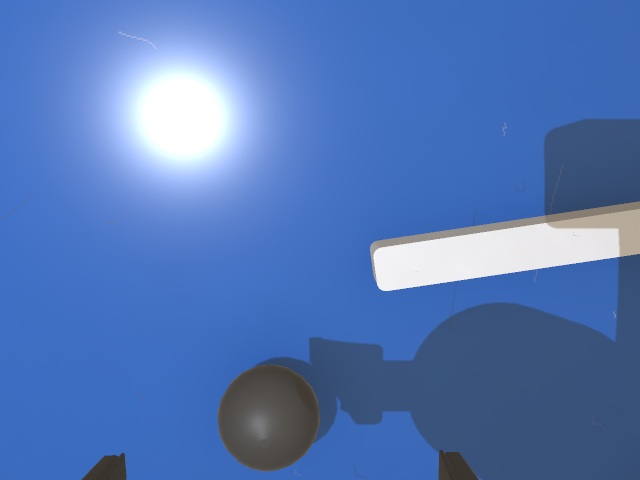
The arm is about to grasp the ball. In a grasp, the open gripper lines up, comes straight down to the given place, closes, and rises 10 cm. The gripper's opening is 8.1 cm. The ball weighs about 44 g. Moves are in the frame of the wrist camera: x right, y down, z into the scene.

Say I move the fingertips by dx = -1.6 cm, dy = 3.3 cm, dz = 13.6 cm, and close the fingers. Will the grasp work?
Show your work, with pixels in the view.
Open fingertips: (188, 425) and (349, 423)
Their height above the table: 3.2 cm
Way in: clear.
The fingers overlap it by 2.0 cm from their tips.
Width at the pads: 4.9 cm
Once gripped, the pads press on it about 10° from head-on.
Weight: about 44 g
Center of mass: (269, 416), 0.2 cm horizontally from the middle of where it's gripped
The pads can hold that.
Answer: Yes.

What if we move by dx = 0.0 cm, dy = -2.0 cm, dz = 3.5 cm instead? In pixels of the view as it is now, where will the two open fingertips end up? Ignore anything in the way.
(164, 365) and (415, 363)

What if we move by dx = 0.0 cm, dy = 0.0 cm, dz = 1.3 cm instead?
(142, 454) and (428, 451)

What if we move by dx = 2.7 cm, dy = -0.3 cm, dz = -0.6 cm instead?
(226, 473) and (553, 470)

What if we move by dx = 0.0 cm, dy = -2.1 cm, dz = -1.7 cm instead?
(100, 412) and (454, 408)
